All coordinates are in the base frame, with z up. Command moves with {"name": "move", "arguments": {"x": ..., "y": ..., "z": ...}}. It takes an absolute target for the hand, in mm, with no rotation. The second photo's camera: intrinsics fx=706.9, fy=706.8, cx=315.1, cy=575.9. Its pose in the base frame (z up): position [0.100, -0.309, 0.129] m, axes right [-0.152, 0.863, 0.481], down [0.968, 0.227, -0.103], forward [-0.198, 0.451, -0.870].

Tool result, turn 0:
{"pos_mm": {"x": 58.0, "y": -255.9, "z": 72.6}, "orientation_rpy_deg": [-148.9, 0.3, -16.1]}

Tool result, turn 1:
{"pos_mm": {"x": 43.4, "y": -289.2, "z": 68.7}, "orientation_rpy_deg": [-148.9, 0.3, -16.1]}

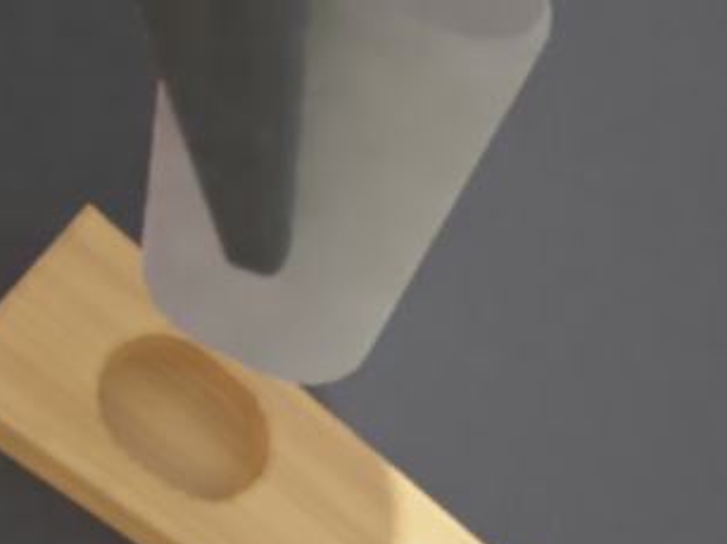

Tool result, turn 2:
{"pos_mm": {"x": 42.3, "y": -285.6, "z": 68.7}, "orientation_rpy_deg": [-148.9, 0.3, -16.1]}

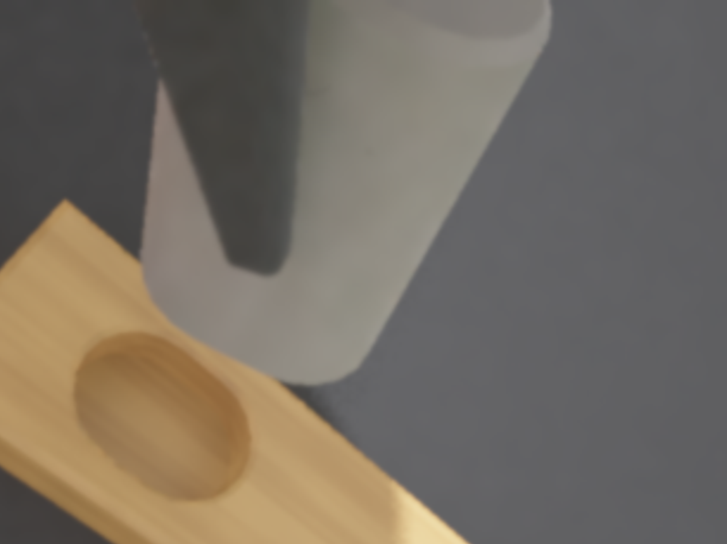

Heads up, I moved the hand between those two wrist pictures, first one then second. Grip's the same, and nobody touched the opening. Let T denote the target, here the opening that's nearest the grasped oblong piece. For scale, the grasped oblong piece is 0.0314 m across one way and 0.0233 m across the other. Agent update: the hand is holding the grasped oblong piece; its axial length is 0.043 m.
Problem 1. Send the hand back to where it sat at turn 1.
{"name": "move", "arguments": {"x": 43.4, "y": -289.2, "z": 68.7}}
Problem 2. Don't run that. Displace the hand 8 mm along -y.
{"name": "move", "arguments": {"x": 42.3, "y": -293.6, "z": 68.7}}
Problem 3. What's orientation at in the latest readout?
[-148.9, 0.3, -16.1]
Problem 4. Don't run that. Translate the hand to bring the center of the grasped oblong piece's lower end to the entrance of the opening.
{"name": "move", "arguments": {"x": 48.7, "y": -286.7, "z": 36.8}}
